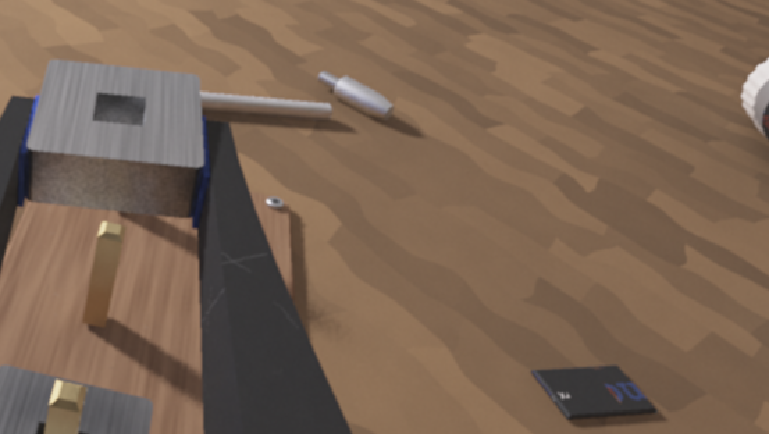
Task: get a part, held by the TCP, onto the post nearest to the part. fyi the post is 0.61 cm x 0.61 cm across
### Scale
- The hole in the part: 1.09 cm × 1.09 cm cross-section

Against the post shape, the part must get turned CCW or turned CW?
CW
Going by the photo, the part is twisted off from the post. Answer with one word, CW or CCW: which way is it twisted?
CCW
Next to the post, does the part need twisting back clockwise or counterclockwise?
clockwise
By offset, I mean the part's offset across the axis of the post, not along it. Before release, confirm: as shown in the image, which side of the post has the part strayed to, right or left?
Left
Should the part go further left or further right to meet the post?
right
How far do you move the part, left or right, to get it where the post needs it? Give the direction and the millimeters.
2.5 mm right
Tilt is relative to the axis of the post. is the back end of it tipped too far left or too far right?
left
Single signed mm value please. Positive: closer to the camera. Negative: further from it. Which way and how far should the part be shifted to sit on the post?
-2.5
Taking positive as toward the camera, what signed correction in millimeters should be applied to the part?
-2.5 mm
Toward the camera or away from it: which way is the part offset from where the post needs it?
Toward
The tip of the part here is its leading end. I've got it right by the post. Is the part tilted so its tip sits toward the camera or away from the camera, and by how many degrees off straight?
Tip away from the camera, 3.4°
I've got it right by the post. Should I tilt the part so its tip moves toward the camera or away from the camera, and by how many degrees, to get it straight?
Tip toward the camera, 3.4°
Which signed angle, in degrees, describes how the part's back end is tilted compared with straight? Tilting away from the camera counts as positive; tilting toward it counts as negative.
-3.4°
